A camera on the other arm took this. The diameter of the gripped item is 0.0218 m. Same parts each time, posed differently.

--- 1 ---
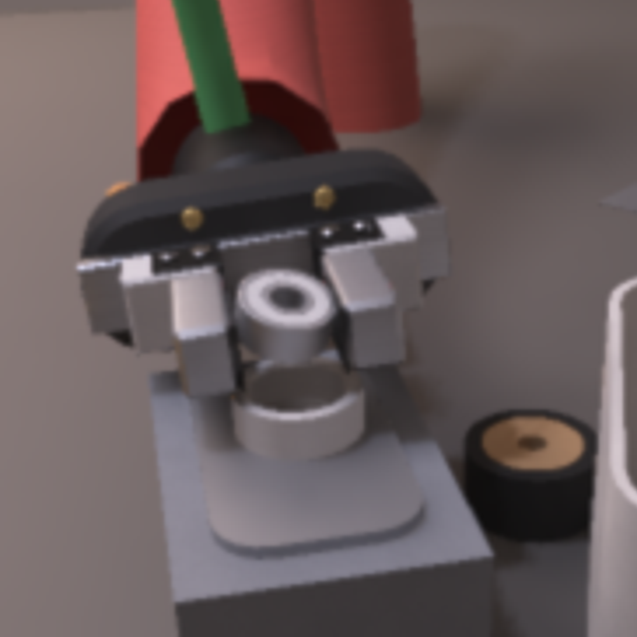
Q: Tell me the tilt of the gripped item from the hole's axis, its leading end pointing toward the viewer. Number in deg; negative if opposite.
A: -13
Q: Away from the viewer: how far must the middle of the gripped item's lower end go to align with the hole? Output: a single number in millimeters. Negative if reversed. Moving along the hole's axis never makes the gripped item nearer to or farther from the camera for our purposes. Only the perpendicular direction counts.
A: -4.4
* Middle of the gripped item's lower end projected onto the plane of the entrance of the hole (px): (284, 377)

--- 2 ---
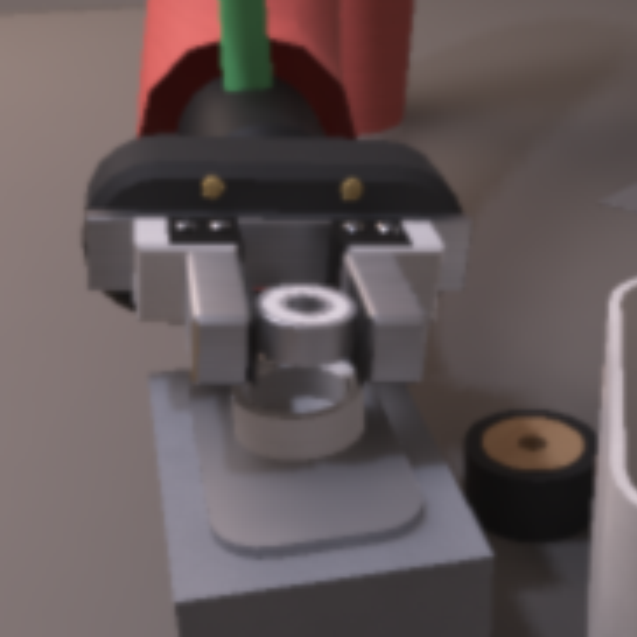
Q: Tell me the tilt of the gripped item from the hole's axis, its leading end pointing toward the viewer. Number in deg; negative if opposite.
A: 1
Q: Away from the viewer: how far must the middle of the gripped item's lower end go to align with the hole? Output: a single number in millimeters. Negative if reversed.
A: 5.1
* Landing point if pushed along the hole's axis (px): (306, 396)

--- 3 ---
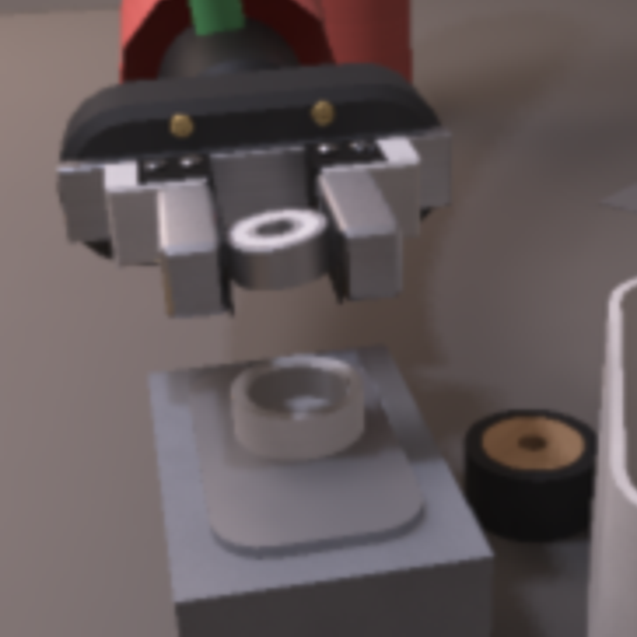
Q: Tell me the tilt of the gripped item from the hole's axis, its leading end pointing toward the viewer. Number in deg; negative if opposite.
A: 1
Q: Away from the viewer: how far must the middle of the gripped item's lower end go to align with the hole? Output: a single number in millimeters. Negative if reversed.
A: 1.8
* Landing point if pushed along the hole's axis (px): (290, 390)

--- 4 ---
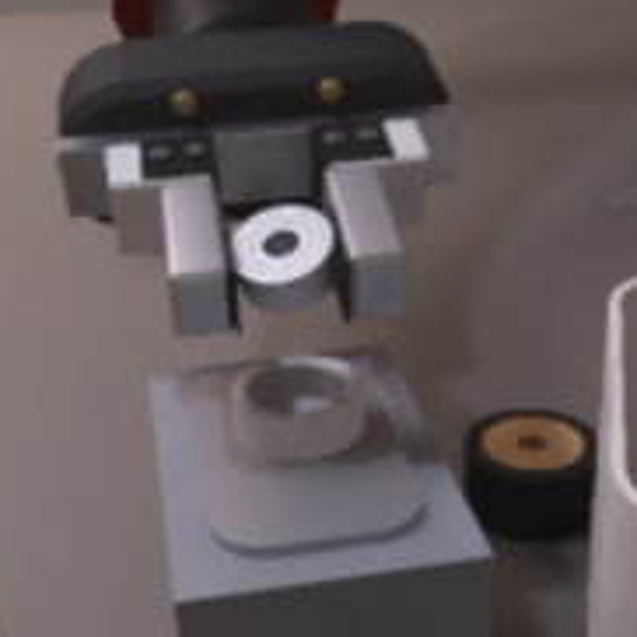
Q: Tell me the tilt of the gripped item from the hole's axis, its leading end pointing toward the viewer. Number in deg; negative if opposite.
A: -23
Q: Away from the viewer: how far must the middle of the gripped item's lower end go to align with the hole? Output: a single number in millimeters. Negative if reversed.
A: 1.8
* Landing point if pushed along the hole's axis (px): (297, 389)

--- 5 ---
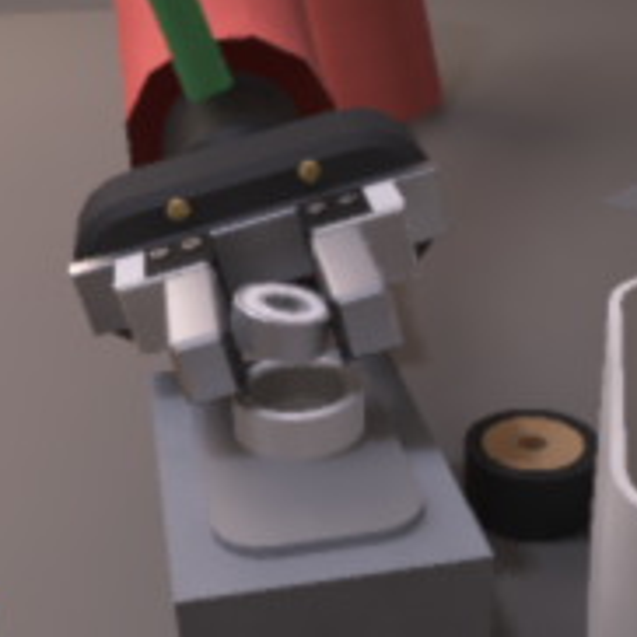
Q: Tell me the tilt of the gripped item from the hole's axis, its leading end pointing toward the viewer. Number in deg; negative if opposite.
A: 1
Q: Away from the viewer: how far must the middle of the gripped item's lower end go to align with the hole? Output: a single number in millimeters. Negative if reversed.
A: -1.6
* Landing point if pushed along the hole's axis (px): (280, 383)

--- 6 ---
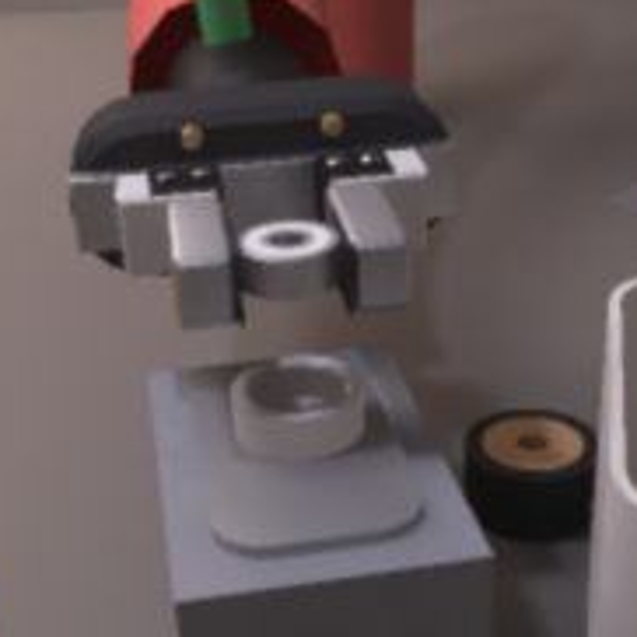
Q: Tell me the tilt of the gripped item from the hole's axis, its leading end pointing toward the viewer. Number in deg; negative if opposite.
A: 0
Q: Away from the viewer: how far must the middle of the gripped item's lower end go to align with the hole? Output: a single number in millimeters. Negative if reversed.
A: 0.0
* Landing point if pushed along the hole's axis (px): (296, 386)
